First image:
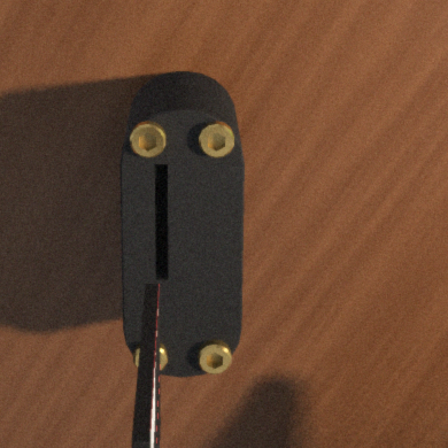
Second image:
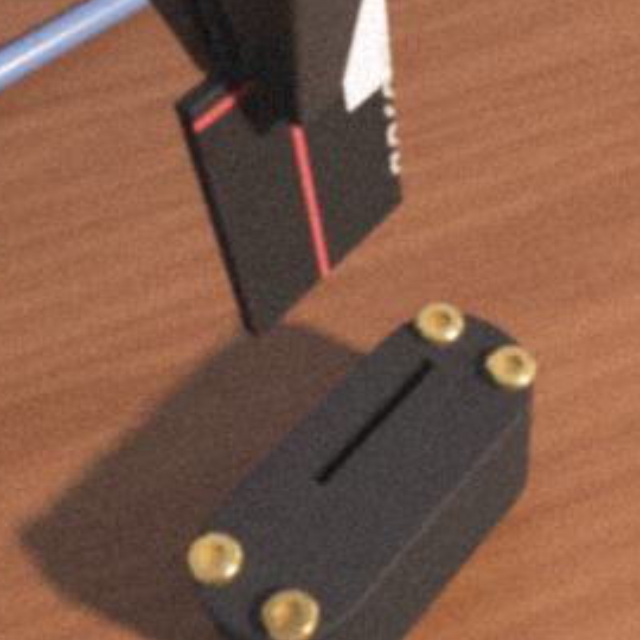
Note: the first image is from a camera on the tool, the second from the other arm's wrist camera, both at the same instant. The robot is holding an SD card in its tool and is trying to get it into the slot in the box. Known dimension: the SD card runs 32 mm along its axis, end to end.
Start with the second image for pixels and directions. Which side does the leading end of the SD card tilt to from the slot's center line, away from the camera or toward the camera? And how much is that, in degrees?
0 degrees
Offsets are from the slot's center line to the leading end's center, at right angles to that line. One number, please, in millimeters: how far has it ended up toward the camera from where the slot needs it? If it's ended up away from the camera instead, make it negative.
+2 mm
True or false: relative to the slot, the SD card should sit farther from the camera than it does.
True
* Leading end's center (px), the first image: (153, 354)
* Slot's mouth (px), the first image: (161, 223)
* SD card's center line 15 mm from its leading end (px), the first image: (148, 426)
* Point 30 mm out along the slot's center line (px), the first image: (156, 313)
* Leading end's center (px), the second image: (326, 264)
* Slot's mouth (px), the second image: (375, 418)
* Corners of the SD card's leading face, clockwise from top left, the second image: (244, 330), (388, 195), (403, 203), (259, 340)
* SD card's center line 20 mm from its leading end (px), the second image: (301, 131)
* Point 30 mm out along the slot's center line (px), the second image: (352, 283)
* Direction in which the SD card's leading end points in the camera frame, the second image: [0.00, 0.53, 0.85]
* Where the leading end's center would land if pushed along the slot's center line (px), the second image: (359, 432)
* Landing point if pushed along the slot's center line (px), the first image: (160, 237)
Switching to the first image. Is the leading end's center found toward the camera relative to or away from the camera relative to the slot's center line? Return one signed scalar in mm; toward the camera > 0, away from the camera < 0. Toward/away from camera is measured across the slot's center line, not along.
-3
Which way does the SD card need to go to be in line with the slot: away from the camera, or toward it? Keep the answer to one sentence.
It needs to go toward the camera.
